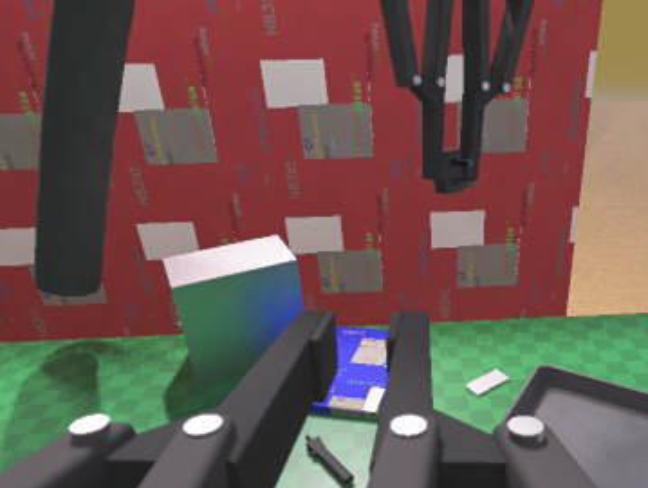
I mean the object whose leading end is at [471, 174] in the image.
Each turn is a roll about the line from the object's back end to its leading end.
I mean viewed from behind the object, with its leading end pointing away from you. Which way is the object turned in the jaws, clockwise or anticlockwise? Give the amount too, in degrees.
9 deg clockwise
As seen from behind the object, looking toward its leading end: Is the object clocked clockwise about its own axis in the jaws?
Yes
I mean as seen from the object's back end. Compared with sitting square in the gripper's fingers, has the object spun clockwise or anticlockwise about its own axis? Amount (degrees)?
9 deg clockwise
